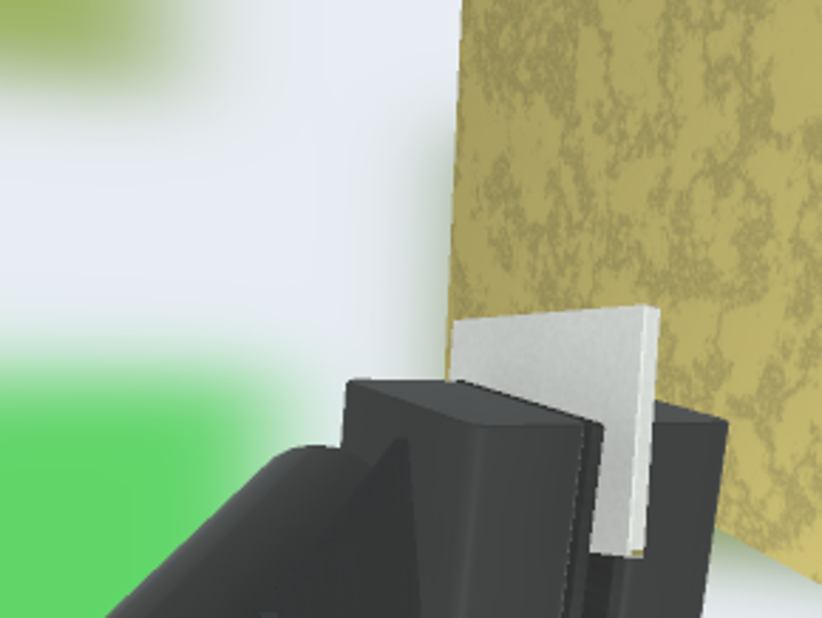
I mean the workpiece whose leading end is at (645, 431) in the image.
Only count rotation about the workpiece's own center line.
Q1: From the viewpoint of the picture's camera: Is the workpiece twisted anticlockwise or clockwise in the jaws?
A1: Clockwise
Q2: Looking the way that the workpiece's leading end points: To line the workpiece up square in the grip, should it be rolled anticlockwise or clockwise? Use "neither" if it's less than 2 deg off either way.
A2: Clockwise
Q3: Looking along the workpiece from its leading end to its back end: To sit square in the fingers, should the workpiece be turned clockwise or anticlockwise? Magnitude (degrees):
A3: Anticlockwise, 6 deg
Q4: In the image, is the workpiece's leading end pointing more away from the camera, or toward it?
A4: Toward
